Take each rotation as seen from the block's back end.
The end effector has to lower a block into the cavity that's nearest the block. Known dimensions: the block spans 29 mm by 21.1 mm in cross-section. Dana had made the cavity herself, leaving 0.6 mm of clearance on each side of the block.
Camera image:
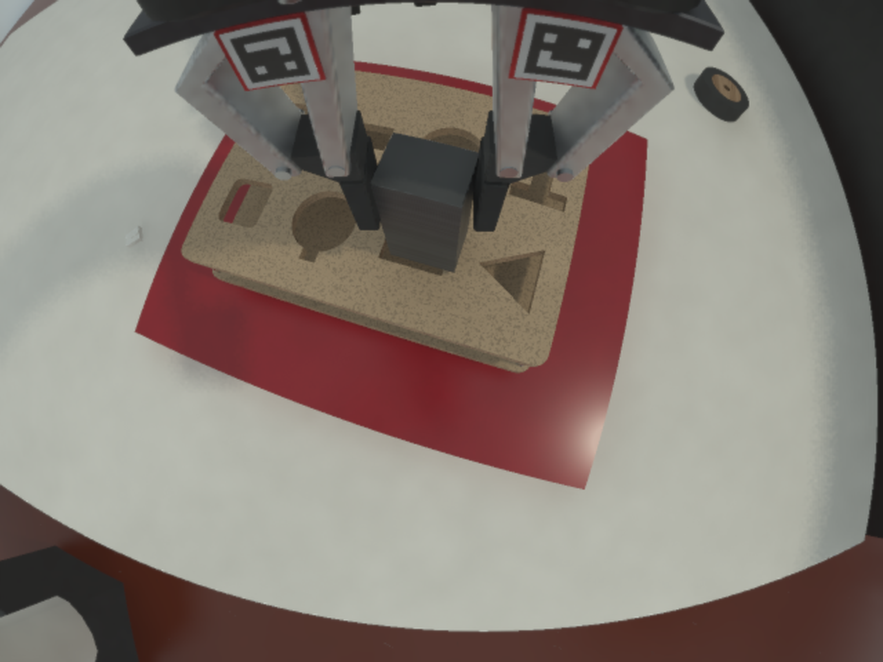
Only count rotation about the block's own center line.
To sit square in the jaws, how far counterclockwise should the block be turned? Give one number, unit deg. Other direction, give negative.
+16
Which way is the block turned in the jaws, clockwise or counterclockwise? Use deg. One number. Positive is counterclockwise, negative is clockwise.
-16
